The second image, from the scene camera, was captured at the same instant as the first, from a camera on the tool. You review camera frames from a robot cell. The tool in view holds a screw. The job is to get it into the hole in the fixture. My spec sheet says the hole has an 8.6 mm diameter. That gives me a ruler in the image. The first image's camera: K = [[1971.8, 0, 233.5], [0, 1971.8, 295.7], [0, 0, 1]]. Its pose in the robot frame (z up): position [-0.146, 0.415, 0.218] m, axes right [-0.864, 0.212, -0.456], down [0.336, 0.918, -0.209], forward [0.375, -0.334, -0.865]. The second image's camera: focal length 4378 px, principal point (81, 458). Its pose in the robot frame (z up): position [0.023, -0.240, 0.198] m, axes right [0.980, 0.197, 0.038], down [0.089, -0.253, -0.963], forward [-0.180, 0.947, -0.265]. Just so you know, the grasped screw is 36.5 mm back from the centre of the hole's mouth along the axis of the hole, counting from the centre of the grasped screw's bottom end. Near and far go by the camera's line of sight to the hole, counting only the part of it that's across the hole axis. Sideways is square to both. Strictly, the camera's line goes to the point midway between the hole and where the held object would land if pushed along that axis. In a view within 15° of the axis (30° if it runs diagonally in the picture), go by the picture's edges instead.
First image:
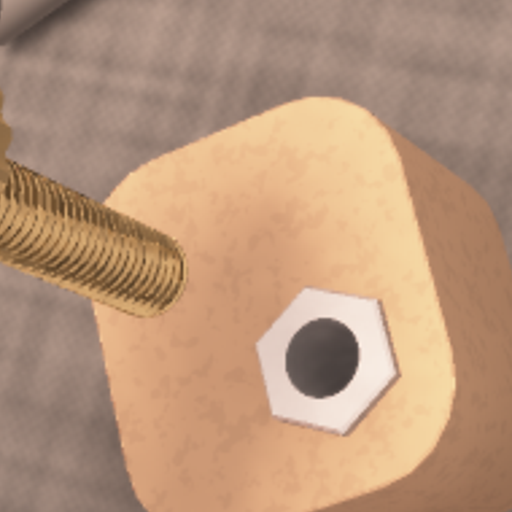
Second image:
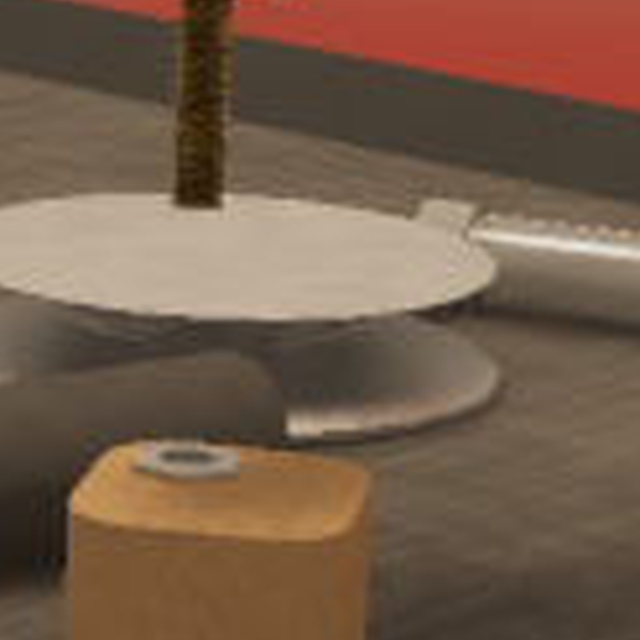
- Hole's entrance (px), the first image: (322, 358)
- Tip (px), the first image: (151, 276)
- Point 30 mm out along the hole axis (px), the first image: (185, 298)
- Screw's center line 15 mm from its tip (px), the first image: (61, 236)
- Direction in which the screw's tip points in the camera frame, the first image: [0.46, 0.21, 0.87]
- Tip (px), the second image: (196, 205)
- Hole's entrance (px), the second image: (187, 457)
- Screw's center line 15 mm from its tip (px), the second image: (201, 98)
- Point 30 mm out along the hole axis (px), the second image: (197, 249)
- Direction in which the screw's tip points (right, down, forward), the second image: [-0.04, 0.96, 0.26]
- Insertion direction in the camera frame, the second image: [-0.04, 0.96, 0.26]
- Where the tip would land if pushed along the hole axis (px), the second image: (185, 457)
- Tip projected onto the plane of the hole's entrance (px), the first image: (322, 352)
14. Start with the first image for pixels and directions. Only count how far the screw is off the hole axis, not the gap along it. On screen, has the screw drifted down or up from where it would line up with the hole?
Up
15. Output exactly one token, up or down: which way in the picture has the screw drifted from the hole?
up
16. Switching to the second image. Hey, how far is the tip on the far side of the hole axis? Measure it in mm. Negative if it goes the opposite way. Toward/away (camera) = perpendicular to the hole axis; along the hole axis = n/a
-0.6
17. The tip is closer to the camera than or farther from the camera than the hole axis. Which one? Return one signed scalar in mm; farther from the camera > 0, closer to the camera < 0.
-0.6
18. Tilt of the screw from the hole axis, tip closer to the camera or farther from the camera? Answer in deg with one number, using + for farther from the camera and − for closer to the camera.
0
